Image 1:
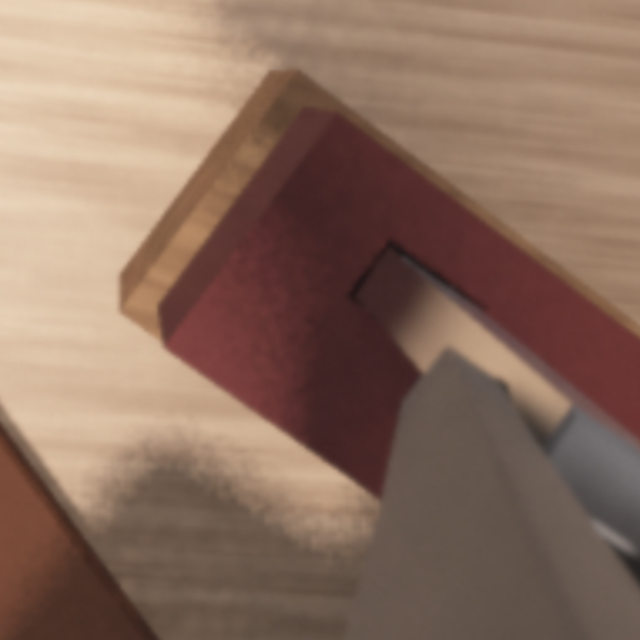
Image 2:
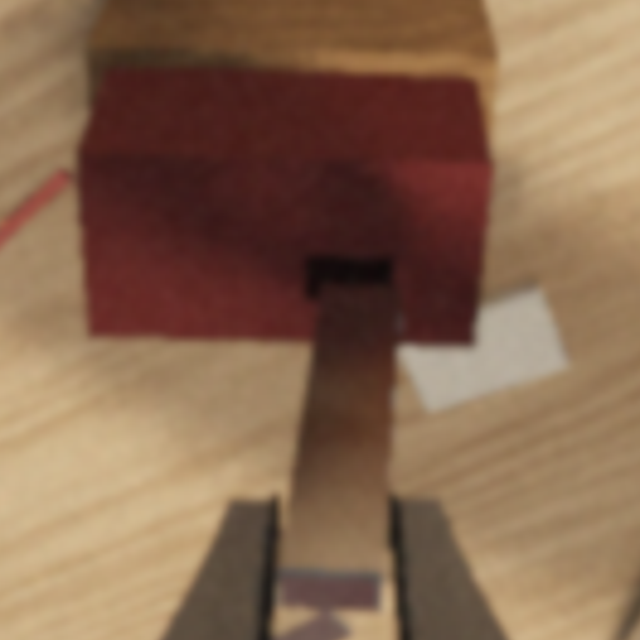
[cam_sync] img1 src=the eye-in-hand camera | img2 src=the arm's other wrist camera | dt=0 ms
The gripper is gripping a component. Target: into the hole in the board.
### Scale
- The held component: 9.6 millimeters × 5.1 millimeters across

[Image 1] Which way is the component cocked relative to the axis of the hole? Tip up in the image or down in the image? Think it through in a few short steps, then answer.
Tip at [415, 300]
50 mm back along its center line: [599, 475]
If it were straight, that would be at [574, 419]
The difference has a component of 56.9 px down in the image
At about 17.39 px/mm, that's 56.9 / 17.39 = 3.3 mm
Its back end leans asin(3.3 / 50) = 4° that way, so its tip points up in the image
=> Up

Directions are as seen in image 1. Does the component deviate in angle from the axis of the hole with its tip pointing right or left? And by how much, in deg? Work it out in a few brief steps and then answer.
Tip at [415, 300]
50 mm back along its center line: [599, 475]
If it were straight, that would be at [574, 419]
The difference has a component of 27.1 px right
At about 17.06 px/mm, that's 27.1 / 17.06 = 1.6 mm
Its back end leans asin(1.6 / 50) = 2° that way, so its tip points left
=> 2 degrees left

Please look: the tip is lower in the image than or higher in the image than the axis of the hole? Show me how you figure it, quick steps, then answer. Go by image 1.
Tip at [415, 300], hole at [417, 302]
Gap along the axis ≈ 4.9 mm
Pushed straight in, it lands at [405, 292]
Its miss has a component of 9.9 px up in the image
Scale that way ≈ 10.99 px/mm
Offset = 9.9 / 10.99 = 0.9 mm
=> Higher
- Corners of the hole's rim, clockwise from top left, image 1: [390, 238], [485, 308], [443, 365], [348, 296]
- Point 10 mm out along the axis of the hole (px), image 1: [438, 318]
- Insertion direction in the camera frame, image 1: [-0.15, -0.06, 0.99]
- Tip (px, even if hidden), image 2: [362, 302]
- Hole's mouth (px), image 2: [350, 280]
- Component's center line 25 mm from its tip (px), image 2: [348, 420]
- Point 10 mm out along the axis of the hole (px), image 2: [350, 324]
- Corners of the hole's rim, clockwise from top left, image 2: [306, 256], [396, 259], [393, 304], [305, 301]
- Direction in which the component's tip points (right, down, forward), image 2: [0.07, -0.59, 0.81]
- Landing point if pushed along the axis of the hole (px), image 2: [361, 281]

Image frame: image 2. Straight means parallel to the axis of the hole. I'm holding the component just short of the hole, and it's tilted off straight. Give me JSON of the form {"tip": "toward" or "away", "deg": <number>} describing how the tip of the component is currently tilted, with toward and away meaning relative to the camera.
{"tip": "away", "deg": 2}

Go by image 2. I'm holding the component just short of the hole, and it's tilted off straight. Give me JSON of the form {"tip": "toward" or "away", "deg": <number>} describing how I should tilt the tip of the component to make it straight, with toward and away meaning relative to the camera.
{"tip": "toward", "deg": 2}

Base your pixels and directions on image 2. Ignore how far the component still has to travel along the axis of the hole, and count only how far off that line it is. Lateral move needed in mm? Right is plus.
-1.4 mm

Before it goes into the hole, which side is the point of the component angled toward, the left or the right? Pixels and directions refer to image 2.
It's angled toward the right.
